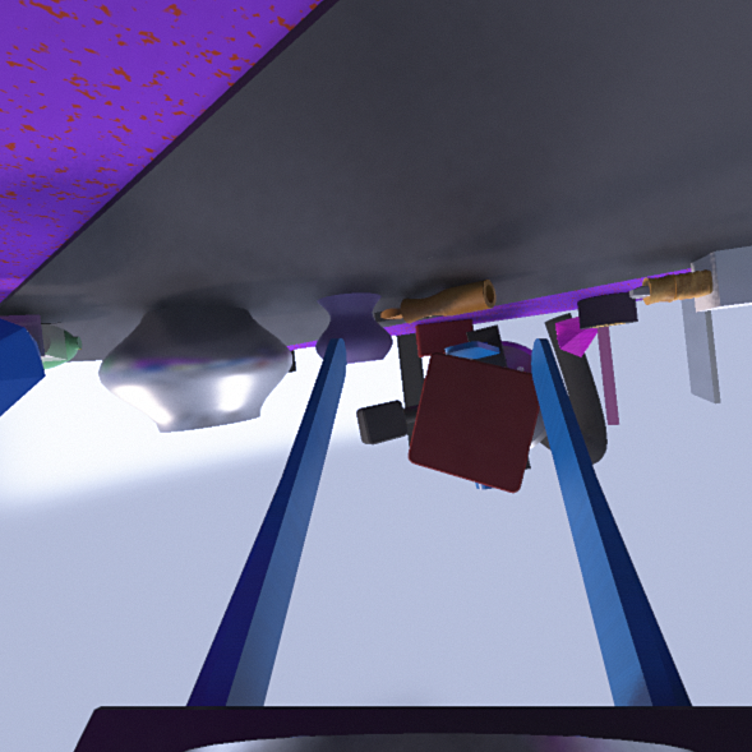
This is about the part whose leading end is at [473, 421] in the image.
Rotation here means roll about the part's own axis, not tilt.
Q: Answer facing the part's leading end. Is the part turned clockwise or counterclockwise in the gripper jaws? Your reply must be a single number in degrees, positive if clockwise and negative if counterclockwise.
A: +25.8
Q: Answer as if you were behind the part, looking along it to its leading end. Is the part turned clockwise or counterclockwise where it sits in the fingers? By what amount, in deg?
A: 25.8° counterclockwise
